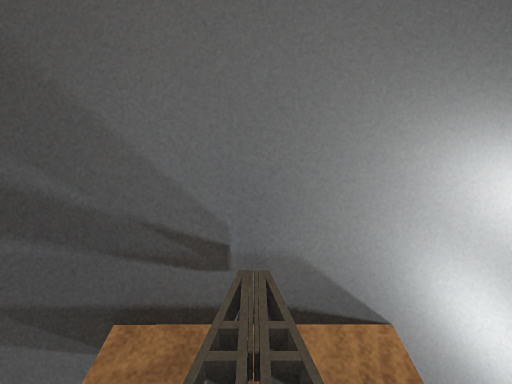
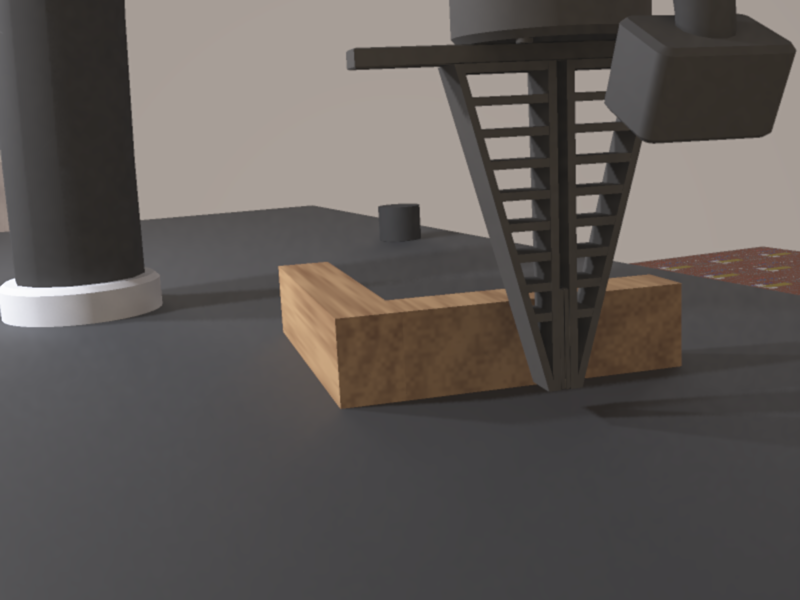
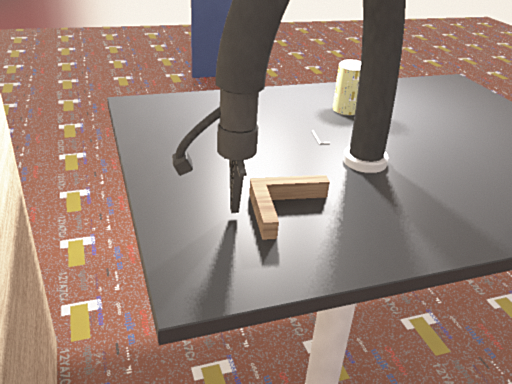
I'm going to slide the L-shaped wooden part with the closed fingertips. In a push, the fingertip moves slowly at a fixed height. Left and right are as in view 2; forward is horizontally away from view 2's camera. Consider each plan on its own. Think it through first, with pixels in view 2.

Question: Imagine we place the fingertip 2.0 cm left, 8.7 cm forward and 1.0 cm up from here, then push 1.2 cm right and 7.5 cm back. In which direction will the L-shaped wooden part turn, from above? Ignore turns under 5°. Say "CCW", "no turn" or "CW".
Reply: Center of mass: [417, 327]
Path: [476, 309] to [527, 349]
Looking along the push, its line passes 2.8 cm left of the center of mass.
Pushing on the left turns it clockwise.
Answer: CW

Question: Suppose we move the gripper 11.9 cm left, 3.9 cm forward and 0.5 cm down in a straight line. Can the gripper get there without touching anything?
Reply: Path of the gripper's tip: [557, 384] to [230, 384]
Height above the table: 1.0 cm to 0.5 cm
After 5.4 cm, a finger hits the L-shaped wooden part at [387, 313].
Answer: No.

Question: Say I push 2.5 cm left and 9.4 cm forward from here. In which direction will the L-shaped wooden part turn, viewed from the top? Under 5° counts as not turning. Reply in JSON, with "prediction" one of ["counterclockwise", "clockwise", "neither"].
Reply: Center of mass: [417, 327]
Path: [557, 384] to [465, 329]
Looking along the push, its line passes 2.6 cm right of the center of mass.
Pushing on the right turns it counterclockwise.
Answer: {"prediction": "counterclockwise"}

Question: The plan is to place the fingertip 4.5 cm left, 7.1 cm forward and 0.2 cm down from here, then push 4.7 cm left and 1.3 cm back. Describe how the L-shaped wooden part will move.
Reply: Center of mass: [417, 327]
Path: [420, 348] to [304, 362]
Looking along the push, its line passes 0.1 cm left of the center of mass.
That leaves almost no lever to turn it.
Answer: It slides along with almost no turn.

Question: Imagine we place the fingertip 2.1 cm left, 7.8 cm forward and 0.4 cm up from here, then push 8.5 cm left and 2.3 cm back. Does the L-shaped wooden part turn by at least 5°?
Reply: Center of mass: [417, 327]
Path: [477, 326] to [267, 349]
The line of the push goes through the center of mass.
That leaves almost no lever to turn it.
Answer: No

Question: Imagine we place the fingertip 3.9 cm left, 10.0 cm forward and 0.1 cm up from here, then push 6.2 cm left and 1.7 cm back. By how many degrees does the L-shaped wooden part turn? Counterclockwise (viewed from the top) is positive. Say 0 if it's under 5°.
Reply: Center of mass: [417, 327]
Path: [432, 325] to [288, 341]
Looking along the push, its line passes 2.6 cm right of the center of mass.
Pushing on the right turns it counterclockwise.
Answer: 14

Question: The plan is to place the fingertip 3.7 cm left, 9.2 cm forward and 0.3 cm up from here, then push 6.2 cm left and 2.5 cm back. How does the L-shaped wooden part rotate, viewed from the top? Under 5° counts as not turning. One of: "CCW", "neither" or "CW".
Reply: Center of mass: [417, 327]
Path: [437, 326] to [288, 346]
Looking along the push, its line passes 1.5 cm right of the center of mass.
Pushing on the right turns it counterclockwise.
Answer: CCW

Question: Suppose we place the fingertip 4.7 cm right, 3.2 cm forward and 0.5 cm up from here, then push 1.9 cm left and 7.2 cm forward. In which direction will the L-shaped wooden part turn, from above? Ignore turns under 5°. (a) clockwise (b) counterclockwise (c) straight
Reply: Center of mass: [417, 327]
Path: [669, 341] to [582, 307]
Looking along the push, its line passes 7.9 cm right of the center of mass.
Pushing on the right turns it counterclockwise.
Answer: b
